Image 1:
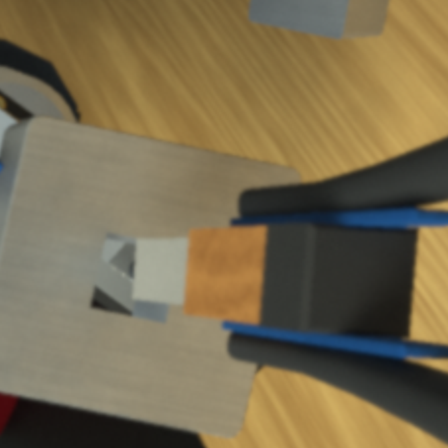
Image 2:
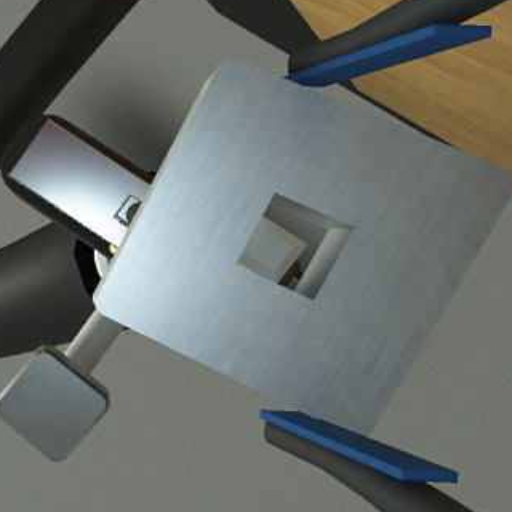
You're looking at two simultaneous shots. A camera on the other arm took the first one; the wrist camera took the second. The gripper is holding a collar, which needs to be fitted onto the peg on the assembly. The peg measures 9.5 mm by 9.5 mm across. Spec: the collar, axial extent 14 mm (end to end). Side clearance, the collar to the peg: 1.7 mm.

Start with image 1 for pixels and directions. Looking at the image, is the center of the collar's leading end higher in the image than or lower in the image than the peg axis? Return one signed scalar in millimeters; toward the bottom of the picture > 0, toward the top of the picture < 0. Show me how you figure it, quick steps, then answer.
Leading end at [136, 277], peg at [159, 270]
Gap along the axis ≈ 8.4 mm
Pushed straight on, it lands at [157, 279]
Its miss has a component of 9.3 px toward the bottom of the picture
Scale that way ≈ 6.29 px/mm
Offset = 9.3 / 6.29 = 1.5 mm
So: 1.5
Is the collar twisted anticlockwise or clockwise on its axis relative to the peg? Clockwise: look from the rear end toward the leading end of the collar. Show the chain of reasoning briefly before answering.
Across its leading end, its midline runs from [104, 412] to [168, 140]
Matched to the peg, that would run from [126, 415] to [146, 138]
So it's rolled about 9° anticlockwise
So: anticlockwise
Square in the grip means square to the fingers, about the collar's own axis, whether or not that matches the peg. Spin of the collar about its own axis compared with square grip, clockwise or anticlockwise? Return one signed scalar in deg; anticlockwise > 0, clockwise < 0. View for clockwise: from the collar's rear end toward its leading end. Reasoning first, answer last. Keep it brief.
Across its leading end, its midline runs from [104, 412] to [168, 140]
Square in the fingers, that would run from [52, 390] to [220, 164]
So it's rolled about 24° clockwise
So: -24
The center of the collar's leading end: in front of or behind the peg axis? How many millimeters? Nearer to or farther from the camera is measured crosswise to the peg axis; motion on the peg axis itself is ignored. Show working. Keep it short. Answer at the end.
Leading end at [136, 277], peg at [159, 270]
Gap along the axis ≈ 8.4 mm
Pushed straight on, it lands at [157, 279]
Its miss has a component of 0.7 px toward the viewer
Scale that way ≈ 6.32 px/mm
Offset = 0.7 / 6.32 = 0.1 mm
So: in front, 0.1 mm
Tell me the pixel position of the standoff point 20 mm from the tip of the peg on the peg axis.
[110, 267]
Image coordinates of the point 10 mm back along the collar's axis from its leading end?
[113, 275]
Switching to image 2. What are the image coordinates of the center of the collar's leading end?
[273, 246]
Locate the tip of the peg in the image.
[271, 250]
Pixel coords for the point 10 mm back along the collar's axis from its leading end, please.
[288, 246]
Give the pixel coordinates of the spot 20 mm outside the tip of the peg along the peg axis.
[298, 250]
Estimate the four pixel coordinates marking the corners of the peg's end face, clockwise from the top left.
[267, 229], [294, 247], [274, 271], [248, 254]
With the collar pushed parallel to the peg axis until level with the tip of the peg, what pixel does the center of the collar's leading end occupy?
[263, 246]
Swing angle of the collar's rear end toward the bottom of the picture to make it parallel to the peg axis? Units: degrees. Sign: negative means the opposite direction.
0
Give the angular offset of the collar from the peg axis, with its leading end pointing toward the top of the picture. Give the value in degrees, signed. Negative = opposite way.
0
